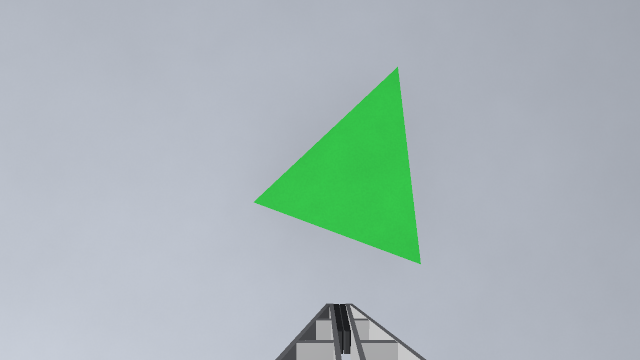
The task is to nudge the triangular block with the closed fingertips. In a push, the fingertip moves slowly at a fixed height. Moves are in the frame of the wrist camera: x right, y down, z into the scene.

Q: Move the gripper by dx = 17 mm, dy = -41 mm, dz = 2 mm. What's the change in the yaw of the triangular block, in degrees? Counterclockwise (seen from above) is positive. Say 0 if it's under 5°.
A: 21

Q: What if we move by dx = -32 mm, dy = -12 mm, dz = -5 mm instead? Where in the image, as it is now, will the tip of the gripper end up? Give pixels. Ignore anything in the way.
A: [261, 289]
